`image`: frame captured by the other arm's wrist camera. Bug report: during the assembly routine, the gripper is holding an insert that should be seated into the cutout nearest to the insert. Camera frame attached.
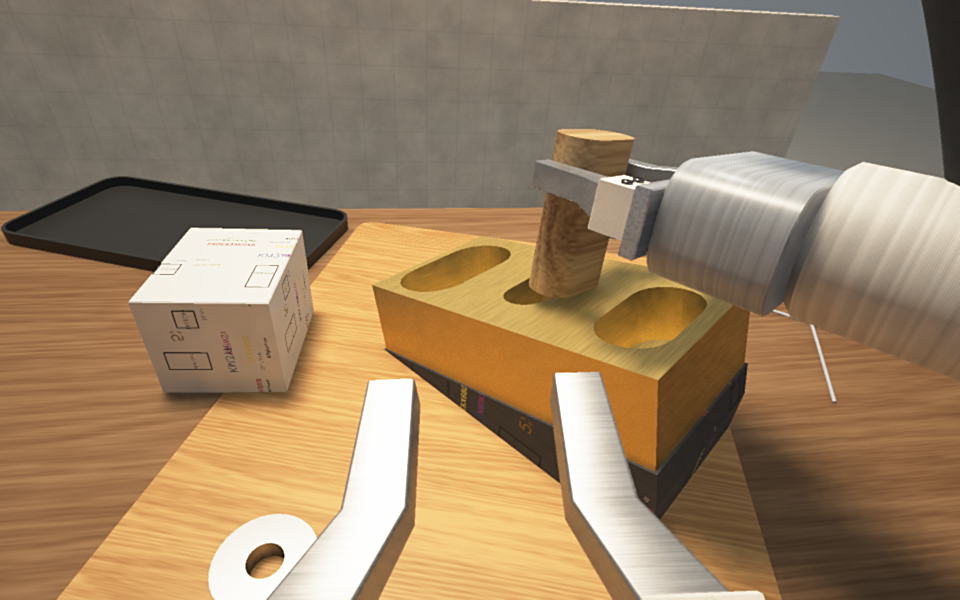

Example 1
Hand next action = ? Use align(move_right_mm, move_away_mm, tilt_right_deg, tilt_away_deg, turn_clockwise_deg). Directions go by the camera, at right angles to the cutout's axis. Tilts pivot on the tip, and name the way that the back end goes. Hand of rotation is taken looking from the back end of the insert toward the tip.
align(-12.2, 8.1, -14, 0, -1)
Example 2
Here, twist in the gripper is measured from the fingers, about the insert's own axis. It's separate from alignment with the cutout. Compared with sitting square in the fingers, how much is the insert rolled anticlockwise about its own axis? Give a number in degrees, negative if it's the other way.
-1
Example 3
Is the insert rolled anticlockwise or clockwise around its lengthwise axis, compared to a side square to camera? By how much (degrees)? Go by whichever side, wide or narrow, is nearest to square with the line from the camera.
Clockwise, 32°
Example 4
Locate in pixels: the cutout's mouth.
(539, 286)
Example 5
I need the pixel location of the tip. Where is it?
(564, 283)
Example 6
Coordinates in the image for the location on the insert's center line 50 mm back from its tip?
(586, 182)
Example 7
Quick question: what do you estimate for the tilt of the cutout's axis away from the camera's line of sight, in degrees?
66°
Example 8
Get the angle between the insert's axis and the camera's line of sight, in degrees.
68°
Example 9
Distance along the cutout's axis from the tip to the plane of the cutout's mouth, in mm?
4.5 mm
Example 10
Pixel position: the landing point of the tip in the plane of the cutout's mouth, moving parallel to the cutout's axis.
(564, 291)
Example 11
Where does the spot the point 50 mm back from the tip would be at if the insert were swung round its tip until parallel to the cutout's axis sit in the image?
(558, 181)
